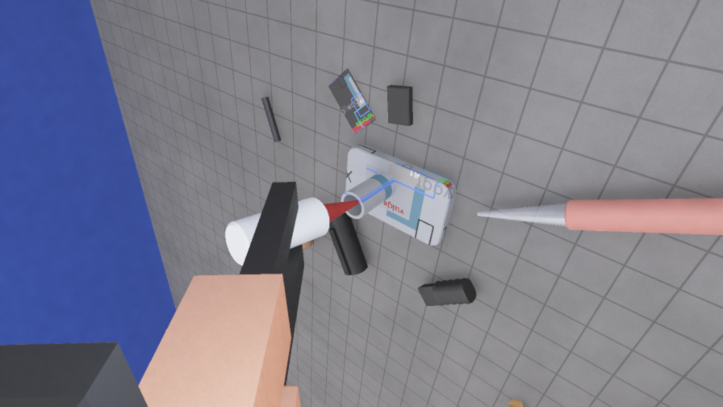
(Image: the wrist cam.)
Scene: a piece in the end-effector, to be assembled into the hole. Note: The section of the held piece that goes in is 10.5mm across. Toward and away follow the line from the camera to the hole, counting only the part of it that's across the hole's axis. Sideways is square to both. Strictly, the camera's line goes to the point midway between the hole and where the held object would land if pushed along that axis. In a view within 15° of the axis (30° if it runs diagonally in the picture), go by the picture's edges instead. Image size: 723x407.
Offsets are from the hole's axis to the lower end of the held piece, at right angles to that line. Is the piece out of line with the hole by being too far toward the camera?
Yes
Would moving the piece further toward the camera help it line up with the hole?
No
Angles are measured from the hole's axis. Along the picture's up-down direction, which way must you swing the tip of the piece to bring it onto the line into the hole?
Upward
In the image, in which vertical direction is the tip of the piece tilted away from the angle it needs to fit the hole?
Down
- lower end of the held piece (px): (357, 202)
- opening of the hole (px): (352, 205)
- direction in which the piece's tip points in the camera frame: [0.70, -0.25, 0.67]
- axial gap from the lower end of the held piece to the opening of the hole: 24.7 mm
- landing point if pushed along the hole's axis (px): (386, 183)
